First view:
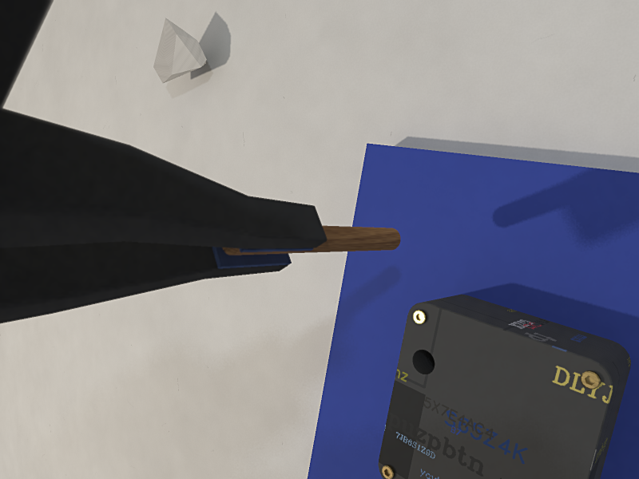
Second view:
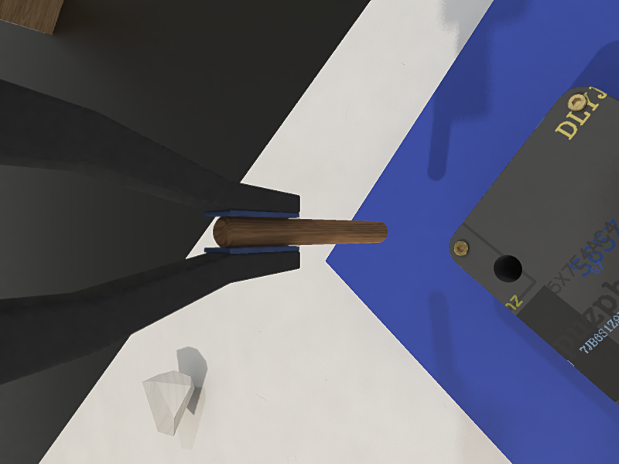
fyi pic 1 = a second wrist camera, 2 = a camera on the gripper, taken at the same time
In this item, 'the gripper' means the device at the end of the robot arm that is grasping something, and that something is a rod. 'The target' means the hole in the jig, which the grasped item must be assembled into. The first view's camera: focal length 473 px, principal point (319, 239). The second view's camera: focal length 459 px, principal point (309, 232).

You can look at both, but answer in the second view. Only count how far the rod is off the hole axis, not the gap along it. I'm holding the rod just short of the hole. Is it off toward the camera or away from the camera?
It's off away from the camera.

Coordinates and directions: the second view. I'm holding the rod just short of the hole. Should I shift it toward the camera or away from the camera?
I should shift it toward the camera.

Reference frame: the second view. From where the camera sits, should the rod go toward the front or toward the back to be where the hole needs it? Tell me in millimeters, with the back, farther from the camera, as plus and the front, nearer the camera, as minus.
-41.8 mm

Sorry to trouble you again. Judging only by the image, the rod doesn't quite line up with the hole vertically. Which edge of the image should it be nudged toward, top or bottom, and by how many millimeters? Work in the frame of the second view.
Bottom, 15.3 mm

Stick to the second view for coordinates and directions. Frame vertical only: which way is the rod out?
Toward the top

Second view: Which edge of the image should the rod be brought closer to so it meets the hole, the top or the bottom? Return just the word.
bottom
